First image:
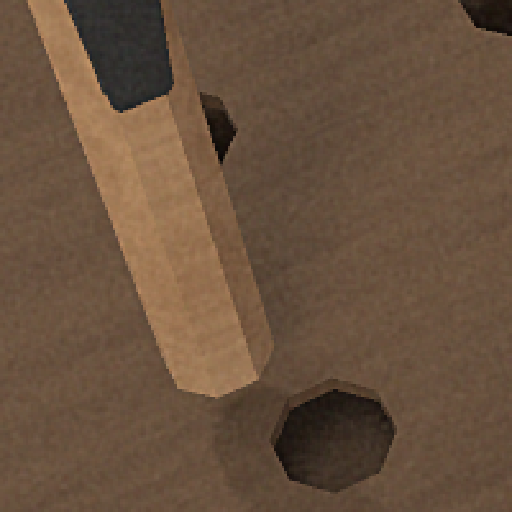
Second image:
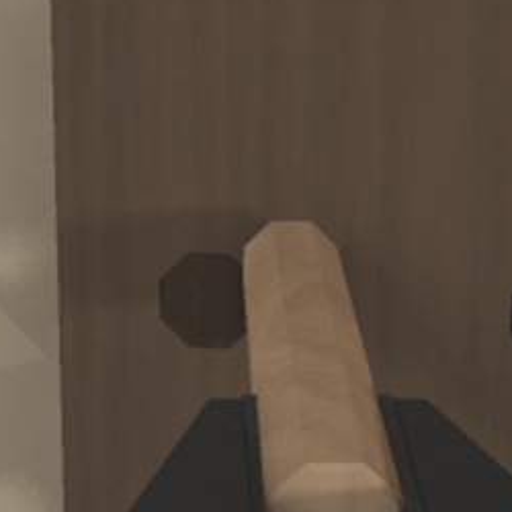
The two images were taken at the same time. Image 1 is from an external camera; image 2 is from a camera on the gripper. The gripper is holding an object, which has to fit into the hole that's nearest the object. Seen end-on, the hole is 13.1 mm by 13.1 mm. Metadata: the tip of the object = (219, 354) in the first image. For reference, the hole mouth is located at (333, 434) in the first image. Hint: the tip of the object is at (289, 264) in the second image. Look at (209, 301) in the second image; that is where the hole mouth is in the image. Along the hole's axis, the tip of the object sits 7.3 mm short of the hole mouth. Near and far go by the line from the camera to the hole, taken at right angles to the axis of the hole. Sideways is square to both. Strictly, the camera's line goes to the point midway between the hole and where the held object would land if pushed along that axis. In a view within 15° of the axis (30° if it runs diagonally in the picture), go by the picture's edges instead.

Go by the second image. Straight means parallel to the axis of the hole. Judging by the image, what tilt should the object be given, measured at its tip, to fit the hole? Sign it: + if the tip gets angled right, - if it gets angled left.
8.2°

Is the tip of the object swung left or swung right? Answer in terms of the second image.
It's swung left.

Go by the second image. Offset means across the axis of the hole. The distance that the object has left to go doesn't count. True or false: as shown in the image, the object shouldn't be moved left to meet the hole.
False

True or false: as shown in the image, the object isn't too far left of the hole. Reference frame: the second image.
True

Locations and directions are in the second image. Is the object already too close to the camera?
Yes
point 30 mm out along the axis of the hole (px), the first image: (298, 303)
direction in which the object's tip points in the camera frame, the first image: [0.07, 0.63, 0.77]
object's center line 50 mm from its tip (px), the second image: (316, 423)
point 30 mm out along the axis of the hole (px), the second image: (171, 381)
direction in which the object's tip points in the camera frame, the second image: [0.00, -0.30, 0.95]
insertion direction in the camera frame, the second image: [0.15, -0.28, 0.95]
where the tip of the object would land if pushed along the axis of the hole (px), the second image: (295, 248)
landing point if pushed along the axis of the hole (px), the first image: (230, 384)

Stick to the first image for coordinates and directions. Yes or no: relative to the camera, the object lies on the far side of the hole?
Yes
